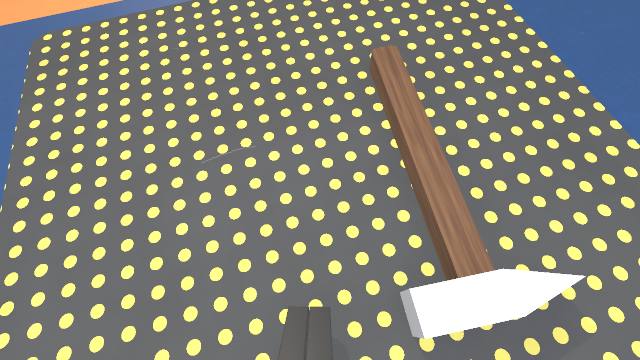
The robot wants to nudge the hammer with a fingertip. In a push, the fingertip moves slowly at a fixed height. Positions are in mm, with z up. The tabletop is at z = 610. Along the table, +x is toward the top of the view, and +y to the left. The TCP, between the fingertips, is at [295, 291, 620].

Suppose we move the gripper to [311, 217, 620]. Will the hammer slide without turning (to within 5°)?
Yes.

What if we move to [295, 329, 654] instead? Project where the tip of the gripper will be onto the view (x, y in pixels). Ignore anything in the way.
[203, 314]
